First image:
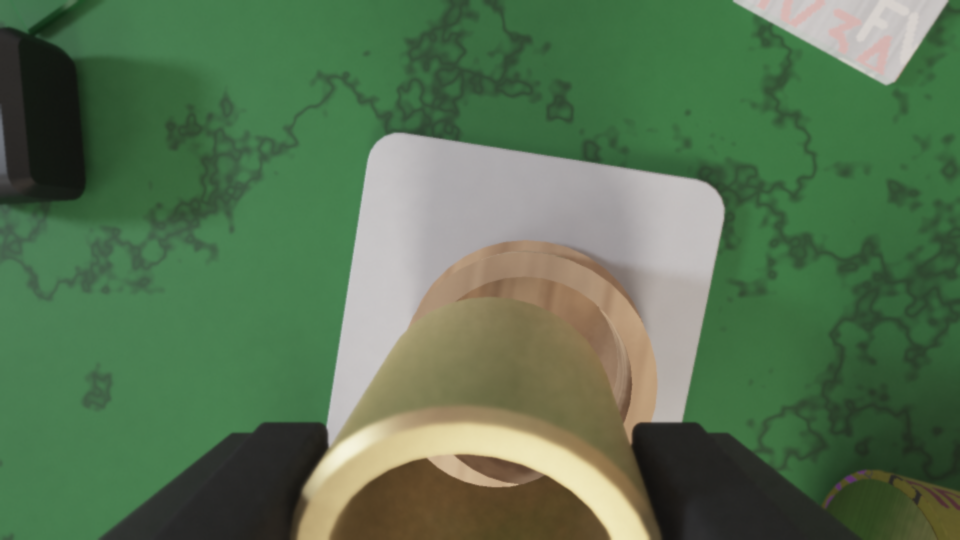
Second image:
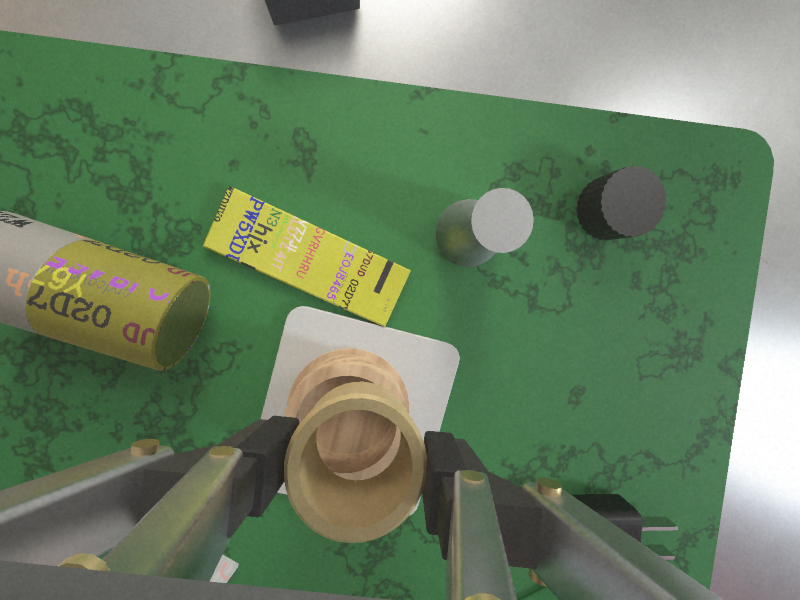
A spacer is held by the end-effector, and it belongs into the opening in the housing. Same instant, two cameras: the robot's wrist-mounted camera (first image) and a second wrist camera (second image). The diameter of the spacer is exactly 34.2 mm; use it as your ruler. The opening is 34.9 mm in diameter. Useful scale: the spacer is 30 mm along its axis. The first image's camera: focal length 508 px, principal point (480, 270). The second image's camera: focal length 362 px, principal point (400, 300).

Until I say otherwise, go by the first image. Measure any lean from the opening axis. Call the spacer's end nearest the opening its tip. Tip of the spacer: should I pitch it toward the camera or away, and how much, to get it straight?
Away, 11°
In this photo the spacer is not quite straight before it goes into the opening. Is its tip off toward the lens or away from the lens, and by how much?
Toward the lens, 11°
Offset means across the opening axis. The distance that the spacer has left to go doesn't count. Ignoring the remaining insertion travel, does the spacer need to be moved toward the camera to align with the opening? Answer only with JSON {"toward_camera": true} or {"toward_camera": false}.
{"toward_camera": true}
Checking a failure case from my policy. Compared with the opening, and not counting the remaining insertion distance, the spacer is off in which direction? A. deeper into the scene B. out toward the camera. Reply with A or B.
A
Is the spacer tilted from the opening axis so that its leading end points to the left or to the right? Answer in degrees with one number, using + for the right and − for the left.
-2
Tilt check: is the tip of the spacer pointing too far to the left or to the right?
left
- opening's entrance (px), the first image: (524, 382)
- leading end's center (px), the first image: (492, 408)
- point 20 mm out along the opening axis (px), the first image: (521, 425)
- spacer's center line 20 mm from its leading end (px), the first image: (480, 504)
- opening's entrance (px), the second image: (346, 424)
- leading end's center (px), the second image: (358, 436)
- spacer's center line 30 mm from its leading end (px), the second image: (356, 467)
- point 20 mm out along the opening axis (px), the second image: (342, 453)
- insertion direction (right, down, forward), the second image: [-0.09, -0.08, 0.99]
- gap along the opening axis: 1.05 cm
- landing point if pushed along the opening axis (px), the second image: (359, 422)
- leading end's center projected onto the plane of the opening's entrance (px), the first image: (497, 387)
